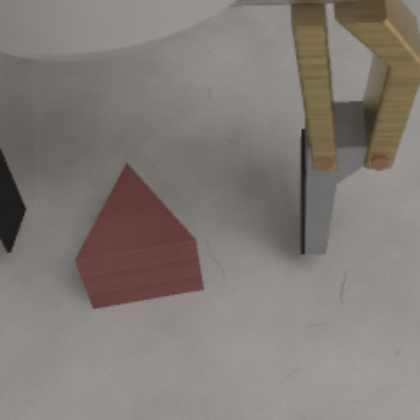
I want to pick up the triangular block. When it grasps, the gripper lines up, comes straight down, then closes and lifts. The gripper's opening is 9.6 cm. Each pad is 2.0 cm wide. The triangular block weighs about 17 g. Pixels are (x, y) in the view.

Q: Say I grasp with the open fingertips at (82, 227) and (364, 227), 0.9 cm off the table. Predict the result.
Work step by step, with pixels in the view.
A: Way in: clear.
The fingers overlap it by 1.6 cm from their tips.
Width at the pads: 2.3 cm
Once gripped, the pads press on it about 25° from head-on.
Weight: about 17 g
Center of mass: (139, 244), 1.0 cm horizontally from the middle of where it's gripped
The pads can hold that.
Answer: It's held firmly, and lifts cleanly.
